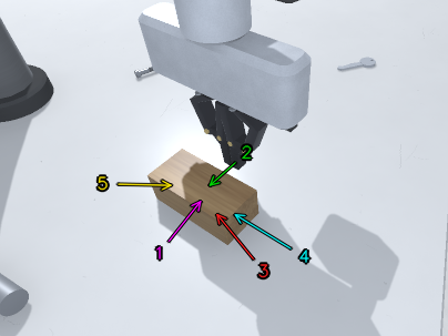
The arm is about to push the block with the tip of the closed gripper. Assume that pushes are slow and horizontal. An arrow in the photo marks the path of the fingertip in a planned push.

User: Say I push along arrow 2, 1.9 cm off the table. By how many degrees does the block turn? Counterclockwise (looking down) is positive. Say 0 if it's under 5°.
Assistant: 0
